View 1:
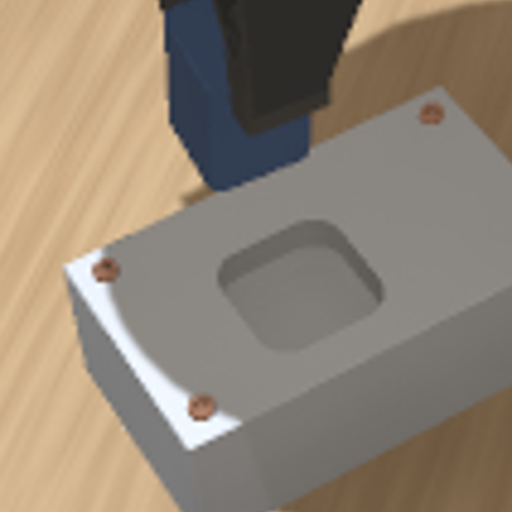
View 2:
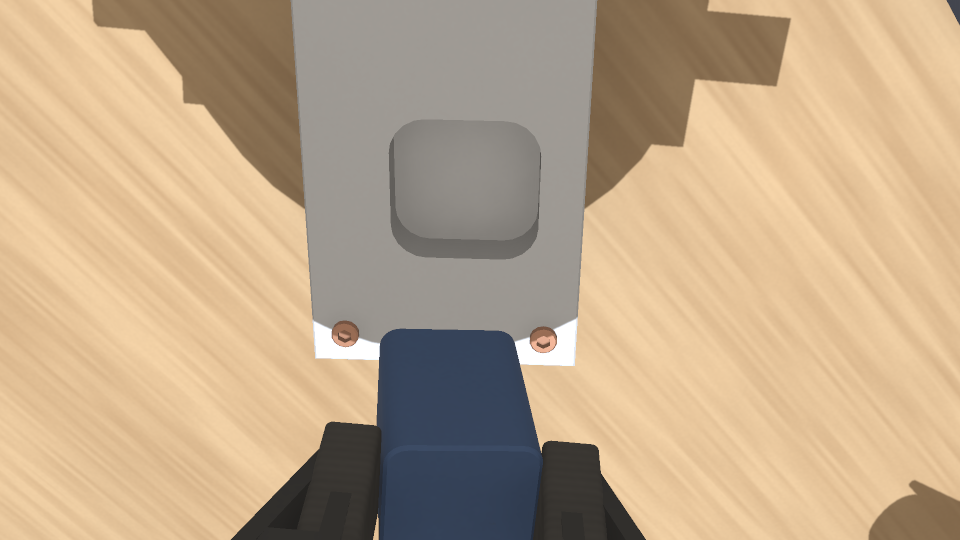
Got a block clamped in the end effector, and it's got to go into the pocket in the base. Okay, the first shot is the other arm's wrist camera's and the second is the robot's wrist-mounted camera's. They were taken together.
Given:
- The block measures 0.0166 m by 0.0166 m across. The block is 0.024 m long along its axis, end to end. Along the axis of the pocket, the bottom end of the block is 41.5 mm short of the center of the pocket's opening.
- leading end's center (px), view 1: [238, 135]
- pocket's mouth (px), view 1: [300, 284]
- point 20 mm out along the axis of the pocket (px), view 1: [295, 207]
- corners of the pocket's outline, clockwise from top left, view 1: [204, 268], [323, 209], [398, 301], [275, 363]
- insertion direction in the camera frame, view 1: [0.06, 0.59, 0.81]
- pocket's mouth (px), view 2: [464, 191]
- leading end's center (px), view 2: [444, 385]
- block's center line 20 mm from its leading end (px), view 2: [457, 487]
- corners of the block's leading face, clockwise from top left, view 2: [380, 326], [516, 329], [504, 440], [375, 439]
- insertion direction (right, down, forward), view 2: [0.04, -0.46, 0.89]
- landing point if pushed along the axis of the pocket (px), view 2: [462, 239]
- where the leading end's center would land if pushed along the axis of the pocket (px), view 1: [255, 304]
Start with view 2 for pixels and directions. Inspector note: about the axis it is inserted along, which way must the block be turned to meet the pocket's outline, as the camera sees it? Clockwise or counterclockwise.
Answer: counterclockwise
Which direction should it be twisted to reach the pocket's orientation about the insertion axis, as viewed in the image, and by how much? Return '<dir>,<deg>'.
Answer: counterclockwise,4
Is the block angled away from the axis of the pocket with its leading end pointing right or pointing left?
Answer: left
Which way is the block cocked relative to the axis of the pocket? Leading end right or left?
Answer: left
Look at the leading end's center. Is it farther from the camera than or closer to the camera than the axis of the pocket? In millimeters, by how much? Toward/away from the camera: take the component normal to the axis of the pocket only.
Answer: farther, 8 mm
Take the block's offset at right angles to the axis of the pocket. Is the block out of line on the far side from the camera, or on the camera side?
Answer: On the far side from the camera, 8 mm.
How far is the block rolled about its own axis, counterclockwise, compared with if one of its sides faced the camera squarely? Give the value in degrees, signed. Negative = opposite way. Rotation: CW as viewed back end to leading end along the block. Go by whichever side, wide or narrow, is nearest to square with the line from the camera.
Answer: -10
